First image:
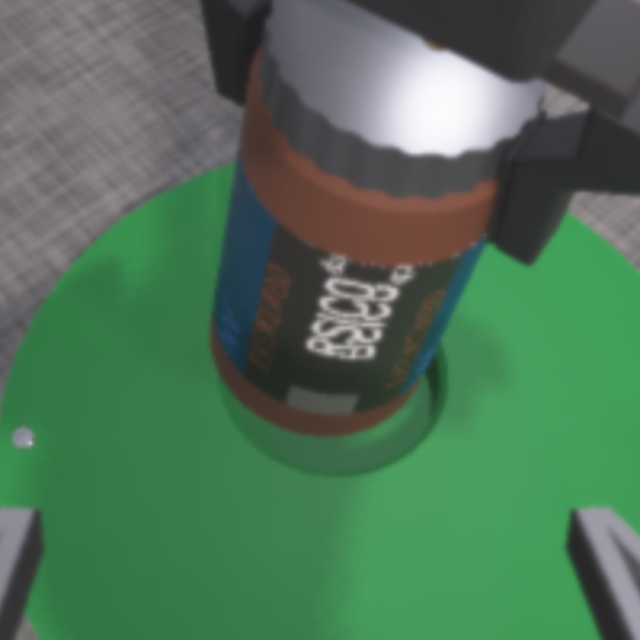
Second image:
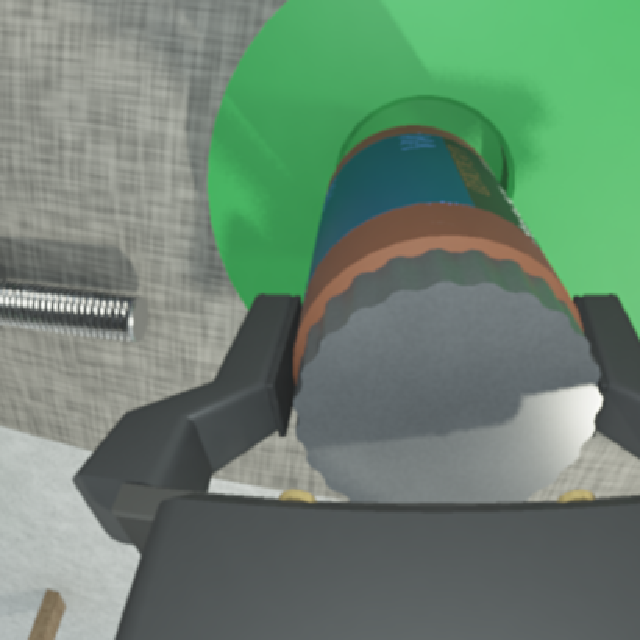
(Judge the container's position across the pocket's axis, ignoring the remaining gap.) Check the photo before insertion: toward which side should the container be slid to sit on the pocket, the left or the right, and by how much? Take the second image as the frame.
The right, 4.6 mm
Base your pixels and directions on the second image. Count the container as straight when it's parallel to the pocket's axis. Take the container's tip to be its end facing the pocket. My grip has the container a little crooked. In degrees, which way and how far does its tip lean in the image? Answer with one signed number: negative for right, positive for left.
3°
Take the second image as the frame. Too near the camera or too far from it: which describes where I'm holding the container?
Too far from it.
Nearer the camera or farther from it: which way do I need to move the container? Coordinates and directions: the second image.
Nearer the camera.
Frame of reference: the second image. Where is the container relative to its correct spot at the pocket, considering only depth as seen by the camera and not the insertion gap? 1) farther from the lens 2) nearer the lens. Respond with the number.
1
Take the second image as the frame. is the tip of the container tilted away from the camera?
yes
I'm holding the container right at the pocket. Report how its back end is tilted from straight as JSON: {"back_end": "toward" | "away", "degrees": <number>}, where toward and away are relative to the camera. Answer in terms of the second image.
{"back_end": "toward", "degrees": 4}
